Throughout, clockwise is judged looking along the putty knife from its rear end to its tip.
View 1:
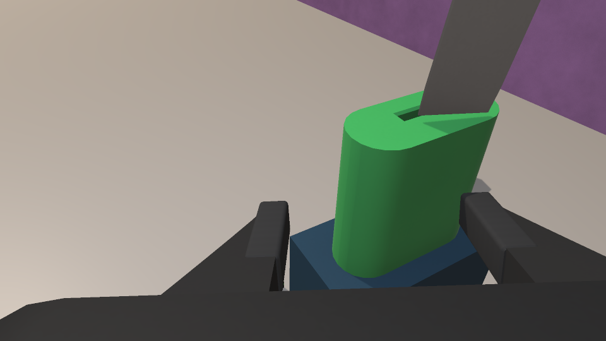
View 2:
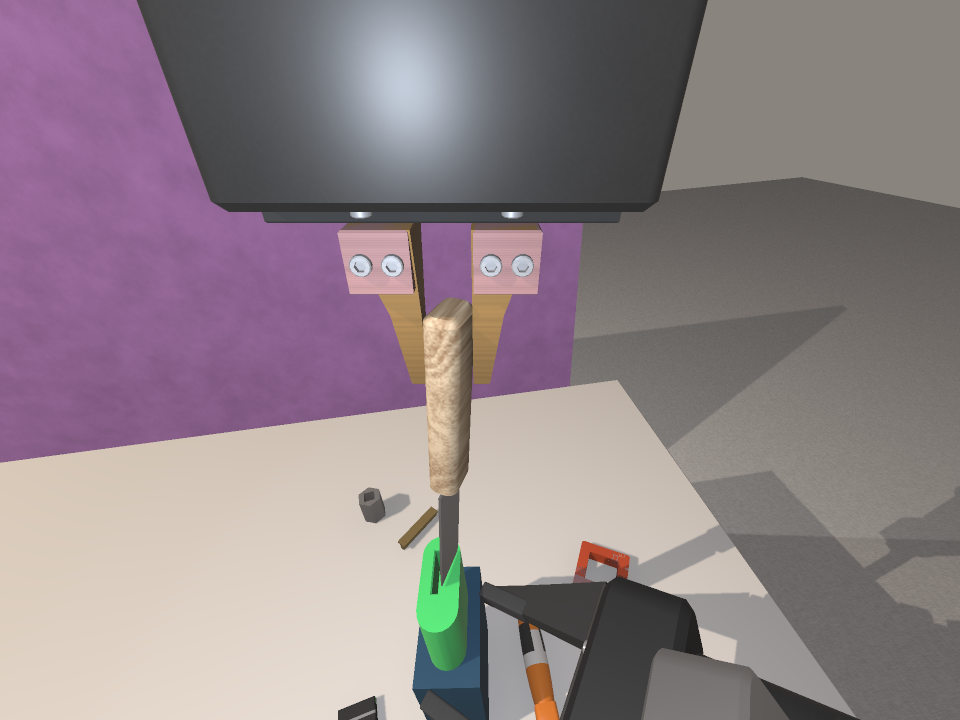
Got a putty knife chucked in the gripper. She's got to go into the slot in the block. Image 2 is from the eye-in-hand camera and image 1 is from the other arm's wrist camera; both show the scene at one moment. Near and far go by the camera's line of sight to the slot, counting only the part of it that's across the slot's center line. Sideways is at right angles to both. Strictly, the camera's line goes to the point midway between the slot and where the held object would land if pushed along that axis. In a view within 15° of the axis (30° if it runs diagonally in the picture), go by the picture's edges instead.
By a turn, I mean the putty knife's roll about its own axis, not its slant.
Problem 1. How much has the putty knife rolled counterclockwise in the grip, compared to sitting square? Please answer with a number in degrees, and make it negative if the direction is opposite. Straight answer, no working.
-20
